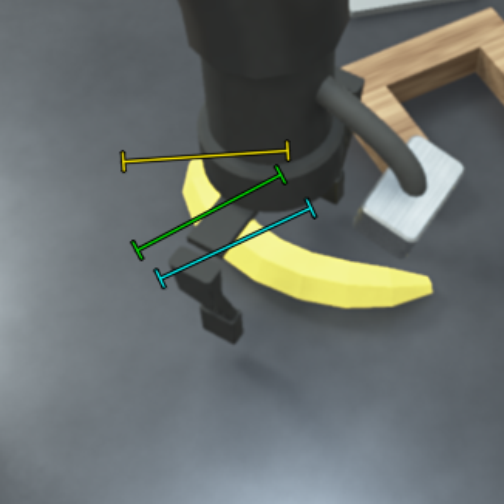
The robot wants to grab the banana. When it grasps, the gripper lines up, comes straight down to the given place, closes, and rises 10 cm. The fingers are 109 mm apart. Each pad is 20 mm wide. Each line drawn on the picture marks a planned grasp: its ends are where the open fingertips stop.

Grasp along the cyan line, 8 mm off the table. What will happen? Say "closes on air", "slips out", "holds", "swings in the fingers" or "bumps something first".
holds
